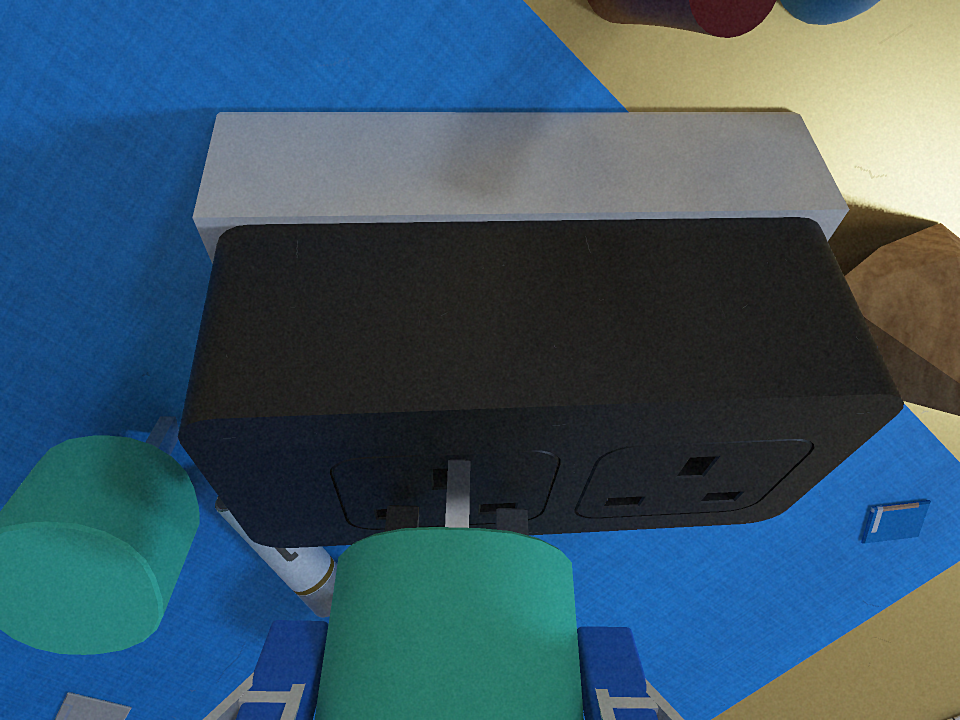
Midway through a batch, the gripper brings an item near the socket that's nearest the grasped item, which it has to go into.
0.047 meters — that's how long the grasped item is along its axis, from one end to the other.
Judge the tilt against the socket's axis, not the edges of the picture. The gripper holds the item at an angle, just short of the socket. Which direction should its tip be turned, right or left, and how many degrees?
Left, 4 degrees

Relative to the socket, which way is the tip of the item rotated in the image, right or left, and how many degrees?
Right, 4 degrees

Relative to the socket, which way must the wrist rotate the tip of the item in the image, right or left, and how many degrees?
Left, 4 degrees

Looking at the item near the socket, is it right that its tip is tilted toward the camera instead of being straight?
No

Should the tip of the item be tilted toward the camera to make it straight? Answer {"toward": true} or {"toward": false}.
{"toward": true}

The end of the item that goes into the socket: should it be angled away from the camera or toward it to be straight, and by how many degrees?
Toward the camera, 5°

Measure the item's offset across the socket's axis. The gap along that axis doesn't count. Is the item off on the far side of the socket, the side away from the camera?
No

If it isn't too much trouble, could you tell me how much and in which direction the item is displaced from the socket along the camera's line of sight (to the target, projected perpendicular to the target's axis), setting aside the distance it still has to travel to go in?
5.7 mm toward the camera

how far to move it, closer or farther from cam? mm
farther, 5.7 mm

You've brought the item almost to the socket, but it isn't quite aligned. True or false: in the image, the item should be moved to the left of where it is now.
True

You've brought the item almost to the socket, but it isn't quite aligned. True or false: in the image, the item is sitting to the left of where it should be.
False
